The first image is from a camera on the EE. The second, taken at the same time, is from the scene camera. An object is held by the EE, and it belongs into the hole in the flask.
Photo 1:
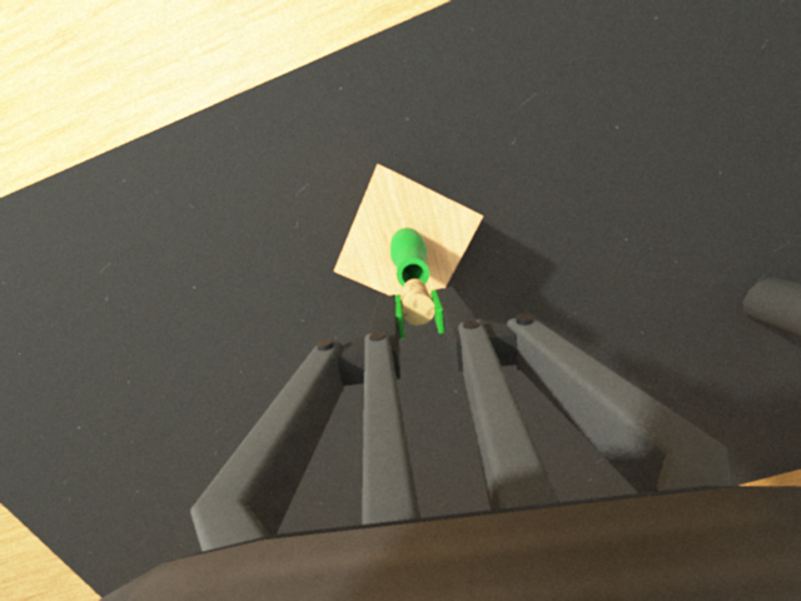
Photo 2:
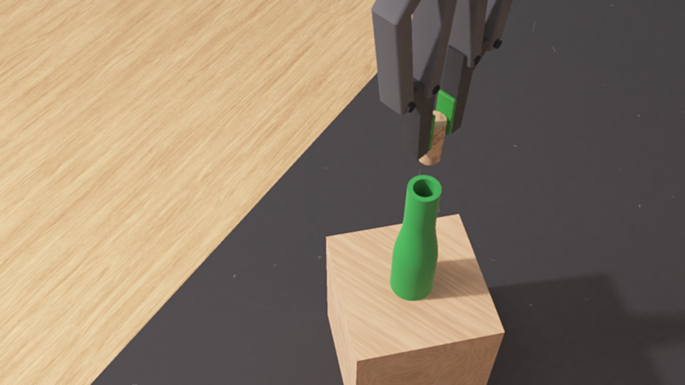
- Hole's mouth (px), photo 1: [413, 274]
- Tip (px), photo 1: [415, 290]
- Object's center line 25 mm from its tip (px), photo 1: [418, 309]
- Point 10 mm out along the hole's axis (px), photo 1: [414, 280]
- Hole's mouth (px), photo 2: [424, 188]
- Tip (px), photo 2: [429, 157]
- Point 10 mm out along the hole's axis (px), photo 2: [426, 175]
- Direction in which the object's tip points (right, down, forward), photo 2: [0.02, 0.63, 0.77]
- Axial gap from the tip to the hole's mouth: 25.1 mm
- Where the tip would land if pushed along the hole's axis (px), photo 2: [424, 189]
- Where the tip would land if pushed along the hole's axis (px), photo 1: [412, 276]
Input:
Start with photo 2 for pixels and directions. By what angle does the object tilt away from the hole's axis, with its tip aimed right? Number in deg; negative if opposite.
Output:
1.2
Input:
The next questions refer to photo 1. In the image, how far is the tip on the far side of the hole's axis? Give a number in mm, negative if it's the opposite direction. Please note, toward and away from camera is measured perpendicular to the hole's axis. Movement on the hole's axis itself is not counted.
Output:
0.6
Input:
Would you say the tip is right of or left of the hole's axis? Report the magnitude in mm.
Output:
Left, 0.6 mm
